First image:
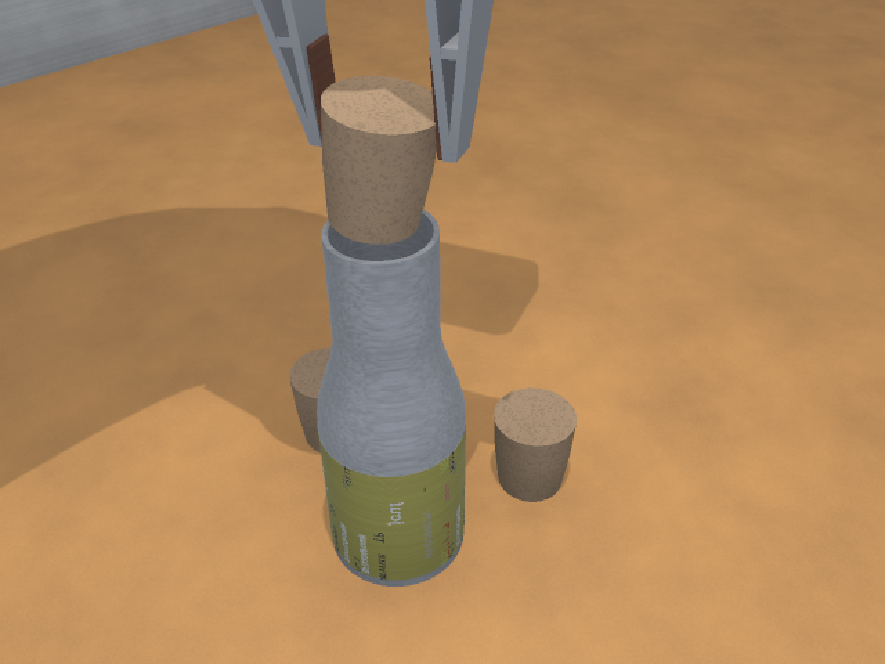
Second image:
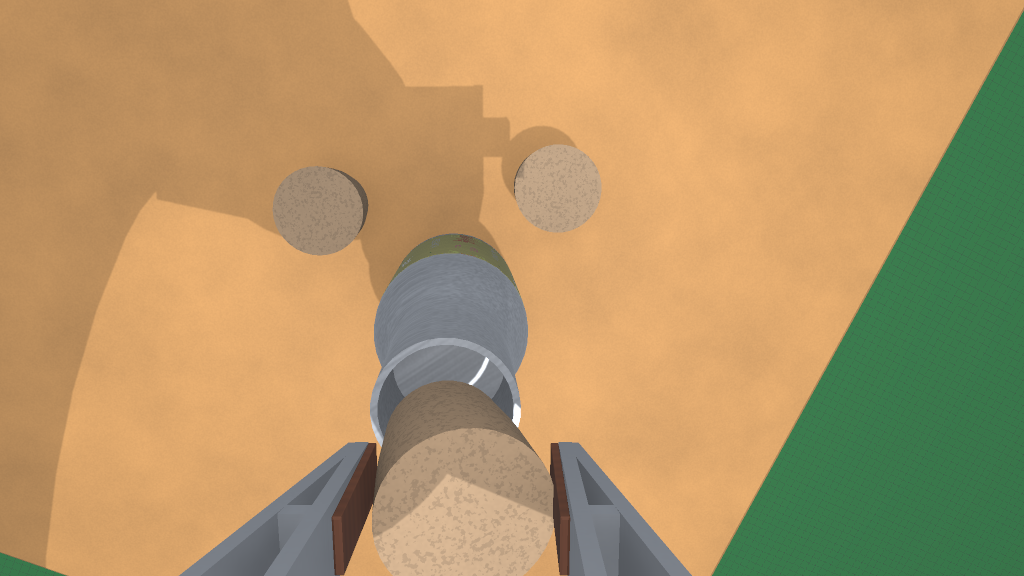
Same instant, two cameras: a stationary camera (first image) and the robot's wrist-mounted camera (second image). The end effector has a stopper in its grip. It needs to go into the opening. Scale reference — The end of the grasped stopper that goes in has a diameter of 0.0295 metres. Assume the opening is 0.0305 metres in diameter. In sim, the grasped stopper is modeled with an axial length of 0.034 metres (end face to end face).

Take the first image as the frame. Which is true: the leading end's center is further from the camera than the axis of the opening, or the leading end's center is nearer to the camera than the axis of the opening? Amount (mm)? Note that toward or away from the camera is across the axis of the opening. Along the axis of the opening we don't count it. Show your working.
The first image: leading end at [373, 217], opening at [380, 231]
The second image: leading end at [445, 437], opening at [445, 410]
Let g be the gap along the axis, d the offset away from the first image's camera, and s the offset to the right in the first image
s ≈ -1.7 mm
In the first image it looks 4.0 mm out along the axis: 0.85 g + 0.53 d = 4.0
In the second image it looks 5.7 mm out along the axis: 0.36 g - 0.79 d - 0.5 s = 5.7
Solving: g = 6.6 mm, d = -3.1 mm
Answer: 3.1 mm nearer

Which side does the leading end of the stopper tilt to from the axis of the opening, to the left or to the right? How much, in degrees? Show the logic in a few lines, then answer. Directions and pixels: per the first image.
Leading end at [373, 217]
30 mm back along its center line: [381, 119]
If it were straight, that would be at [367, 116]
The difference has a component of 13.8 px to the right
At about 3.91 px/mm, that's 13.8 / 3.91 = 3.5 mm
Its back end leans asin(3.5 / 30) = 7° that way, so its leading end points to the left
Answer: 7 degrees left

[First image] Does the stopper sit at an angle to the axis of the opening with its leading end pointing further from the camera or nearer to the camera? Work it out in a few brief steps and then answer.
If it were straight, the stopper would be seen about 59° from end-on
It's seen about 56° from end-on
Its back end leans 59 - 56 = 3° nearer to the camera, so its leading end points further from the camera
Answer: further
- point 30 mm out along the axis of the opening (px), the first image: [375, 134]
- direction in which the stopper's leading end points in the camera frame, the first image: [-0.10, 0.75, 0.65]
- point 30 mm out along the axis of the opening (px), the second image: [441, 469]
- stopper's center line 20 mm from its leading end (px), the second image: [456, 478]
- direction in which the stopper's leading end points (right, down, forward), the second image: [-0.20, -0.18, 0.96]
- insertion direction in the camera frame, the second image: [-0.07, -0.19, 0.98]
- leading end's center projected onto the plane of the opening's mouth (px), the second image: [446, 425]
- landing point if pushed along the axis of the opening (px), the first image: [375, 237]

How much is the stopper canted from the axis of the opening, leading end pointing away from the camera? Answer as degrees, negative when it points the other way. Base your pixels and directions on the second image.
1
